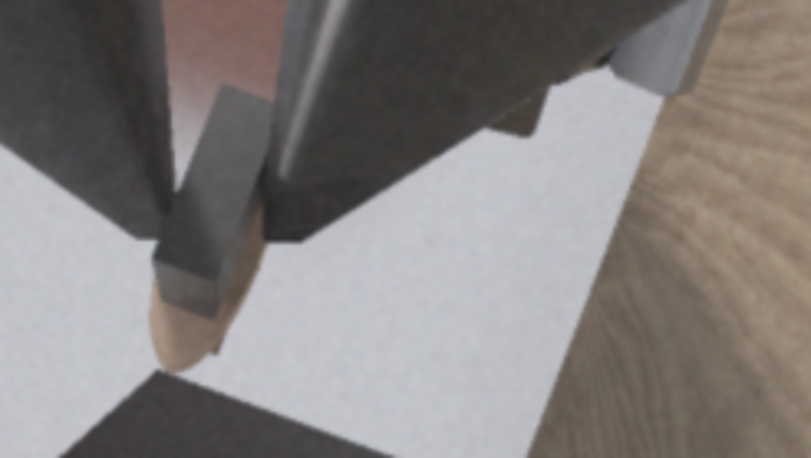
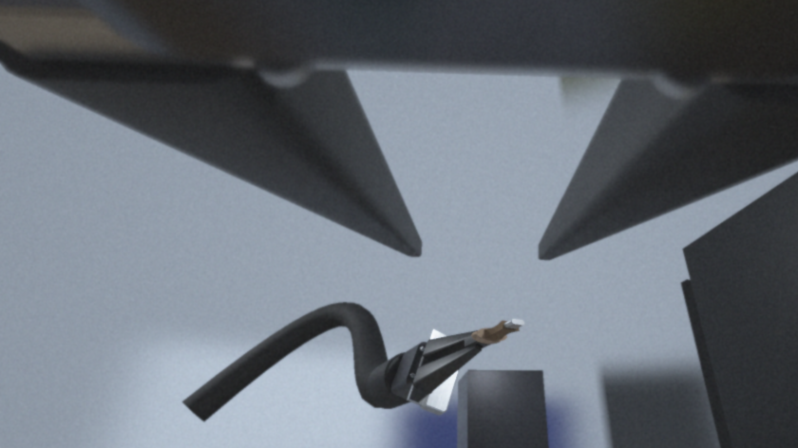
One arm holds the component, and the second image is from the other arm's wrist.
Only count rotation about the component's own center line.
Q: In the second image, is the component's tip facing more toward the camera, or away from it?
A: Toward
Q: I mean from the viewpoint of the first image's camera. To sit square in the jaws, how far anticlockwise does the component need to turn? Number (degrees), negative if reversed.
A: 20
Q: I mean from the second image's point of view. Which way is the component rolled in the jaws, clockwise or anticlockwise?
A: Anticlockwise
